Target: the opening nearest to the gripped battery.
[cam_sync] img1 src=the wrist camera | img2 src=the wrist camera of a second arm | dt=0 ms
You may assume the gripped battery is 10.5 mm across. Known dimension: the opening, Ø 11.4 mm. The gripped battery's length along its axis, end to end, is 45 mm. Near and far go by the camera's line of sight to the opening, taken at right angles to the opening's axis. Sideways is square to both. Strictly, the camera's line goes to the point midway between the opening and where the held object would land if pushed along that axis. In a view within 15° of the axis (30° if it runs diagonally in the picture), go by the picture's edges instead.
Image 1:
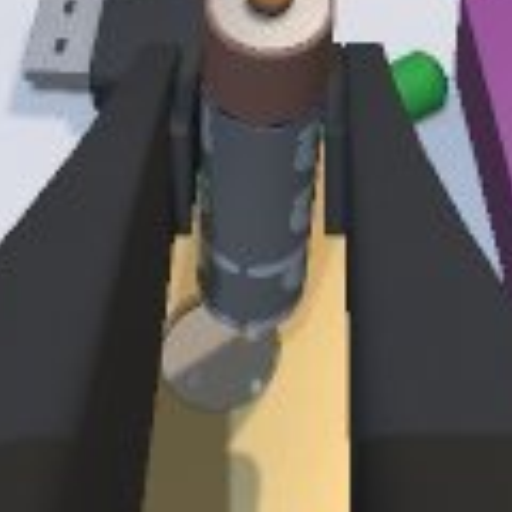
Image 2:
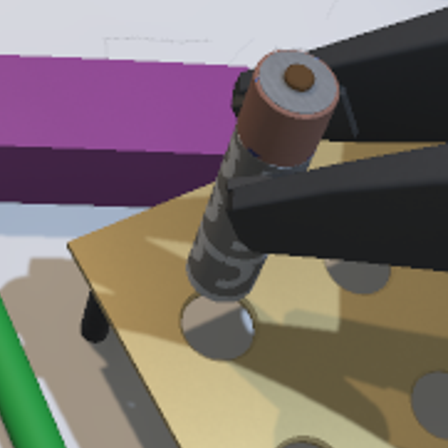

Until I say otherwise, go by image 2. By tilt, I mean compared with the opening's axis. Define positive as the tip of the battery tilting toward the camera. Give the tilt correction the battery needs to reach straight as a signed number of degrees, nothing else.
-3
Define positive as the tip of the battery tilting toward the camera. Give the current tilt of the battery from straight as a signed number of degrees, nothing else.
3
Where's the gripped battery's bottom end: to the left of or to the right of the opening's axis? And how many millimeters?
3.2 mm left
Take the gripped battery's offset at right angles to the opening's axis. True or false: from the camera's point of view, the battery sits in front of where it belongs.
False
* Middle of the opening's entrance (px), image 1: (217, 348)
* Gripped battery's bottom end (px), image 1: (251, 281)
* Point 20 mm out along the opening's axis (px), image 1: (208, 243)
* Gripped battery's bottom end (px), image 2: (220, 272)
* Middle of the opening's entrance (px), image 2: (219, 323)
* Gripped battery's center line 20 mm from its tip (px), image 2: (252, 195)
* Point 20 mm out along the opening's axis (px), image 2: (250, 262)
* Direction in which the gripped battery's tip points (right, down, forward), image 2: [-0.03, 0.48, 0.87]
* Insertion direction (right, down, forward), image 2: [-0.02, 0.43, 0.90]
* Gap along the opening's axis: 9.3 mm
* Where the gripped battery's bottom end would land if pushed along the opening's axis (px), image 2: (207, 300)
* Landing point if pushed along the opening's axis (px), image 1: (253, 328)
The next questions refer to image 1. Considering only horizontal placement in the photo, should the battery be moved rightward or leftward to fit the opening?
It should be moved leftward.
